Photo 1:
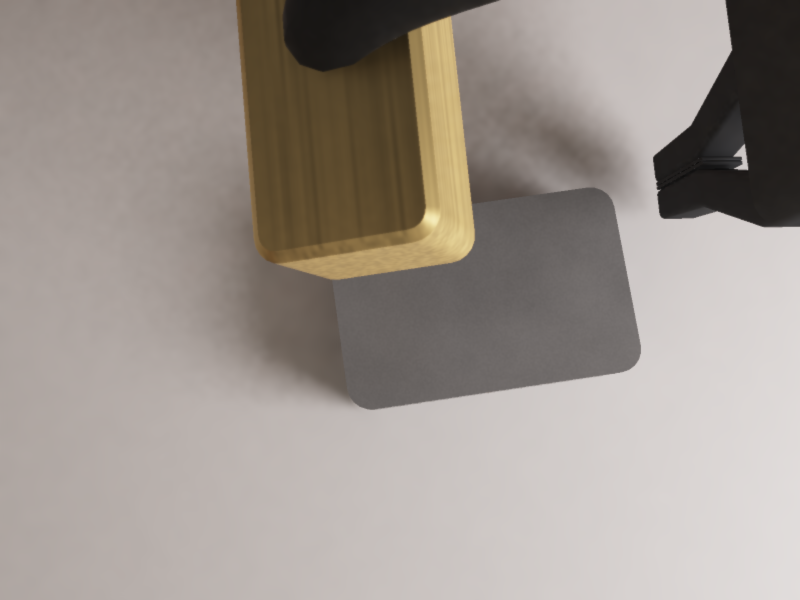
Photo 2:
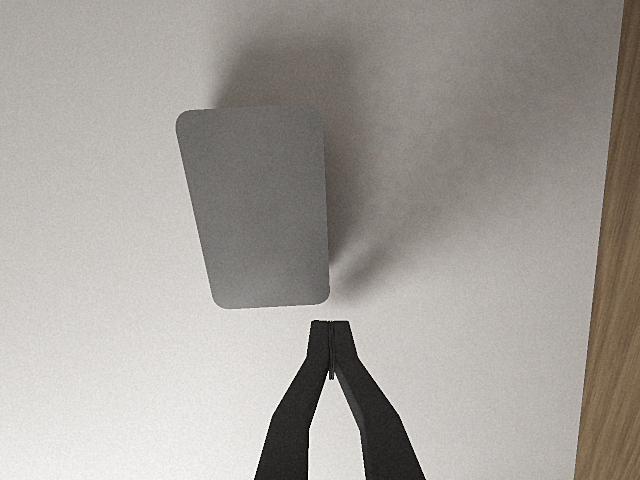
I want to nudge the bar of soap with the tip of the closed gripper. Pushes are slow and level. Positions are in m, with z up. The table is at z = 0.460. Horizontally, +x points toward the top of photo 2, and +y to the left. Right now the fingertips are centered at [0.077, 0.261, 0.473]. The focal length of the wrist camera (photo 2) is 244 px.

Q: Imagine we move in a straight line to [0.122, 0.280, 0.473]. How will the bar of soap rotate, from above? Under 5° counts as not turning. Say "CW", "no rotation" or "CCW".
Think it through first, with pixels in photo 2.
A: The push goes from [329, 328] to [291, 254].
In photo 2, it goes mostly up.
The center of mass is at [267, 213].
The push's line passes through the center of mass.
Pushing up, through the center of mass, slides it with almost no turn.
Answer: no rotation

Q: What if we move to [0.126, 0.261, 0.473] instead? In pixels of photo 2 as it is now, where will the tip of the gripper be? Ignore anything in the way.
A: [331, 246]

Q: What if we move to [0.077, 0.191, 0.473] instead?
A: [454, 326]
